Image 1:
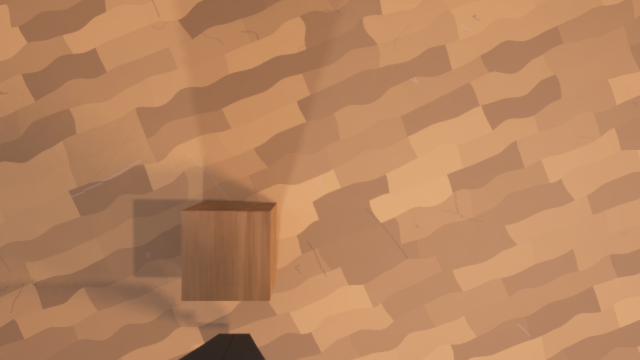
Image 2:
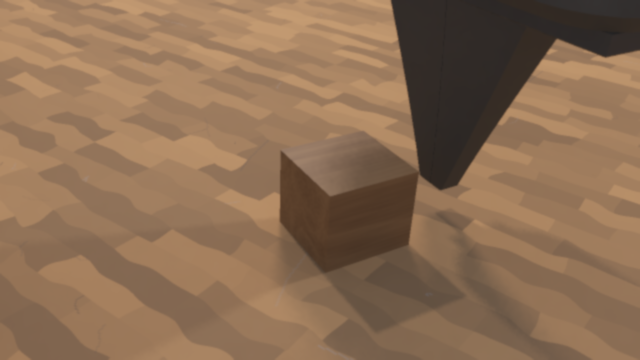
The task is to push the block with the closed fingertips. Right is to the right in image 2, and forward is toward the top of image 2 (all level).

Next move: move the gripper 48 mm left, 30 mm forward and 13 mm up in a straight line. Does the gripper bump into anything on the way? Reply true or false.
false
